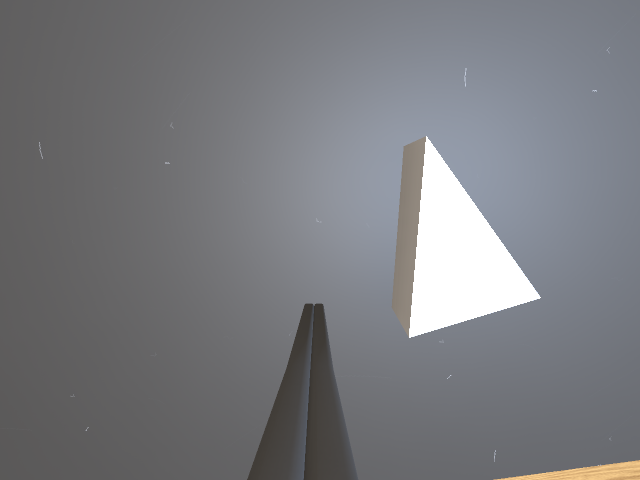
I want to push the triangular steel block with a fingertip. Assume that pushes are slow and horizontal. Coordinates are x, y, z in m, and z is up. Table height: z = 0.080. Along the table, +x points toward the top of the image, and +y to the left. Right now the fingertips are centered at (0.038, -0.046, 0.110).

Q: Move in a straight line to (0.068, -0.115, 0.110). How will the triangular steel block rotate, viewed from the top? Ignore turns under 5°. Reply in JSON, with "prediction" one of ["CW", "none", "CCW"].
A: {"prediction": "none"}

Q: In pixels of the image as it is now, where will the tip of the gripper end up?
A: (464, 248)
